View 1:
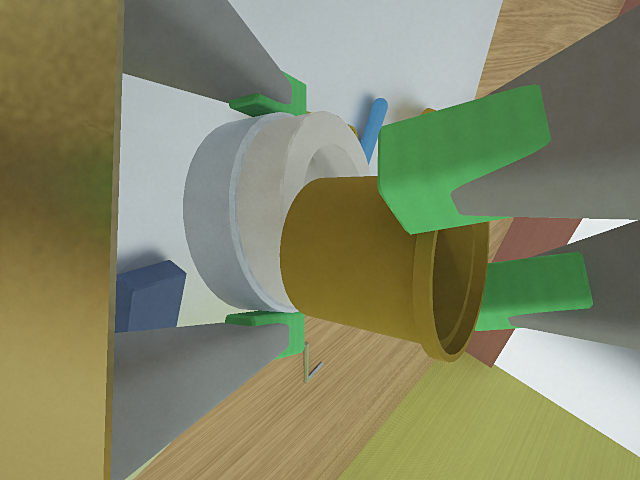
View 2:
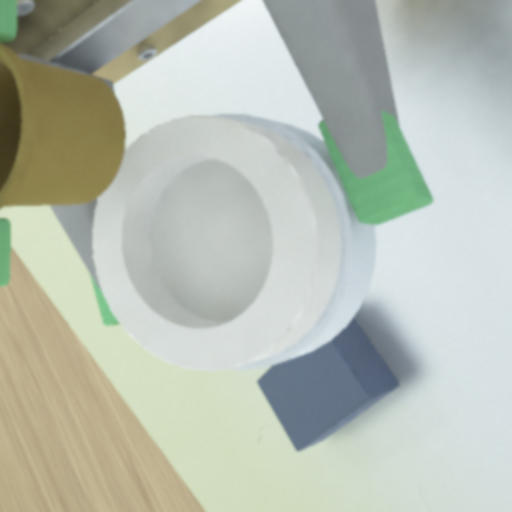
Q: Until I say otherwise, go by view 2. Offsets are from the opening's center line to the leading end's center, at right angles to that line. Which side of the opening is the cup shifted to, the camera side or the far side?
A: The far side, 18 mm.

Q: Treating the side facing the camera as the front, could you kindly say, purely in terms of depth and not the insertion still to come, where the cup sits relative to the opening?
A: Behind it

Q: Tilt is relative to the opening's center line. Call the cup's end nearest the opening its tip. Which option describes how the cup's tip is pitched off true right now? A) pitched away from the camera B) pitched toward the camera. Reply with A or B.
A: B

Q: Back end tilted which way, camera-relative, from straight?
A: Away from the camera.

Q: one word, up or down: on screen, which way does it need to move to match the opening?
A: down

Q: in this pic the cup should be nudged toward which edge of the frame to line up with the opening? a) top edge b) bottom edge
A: b
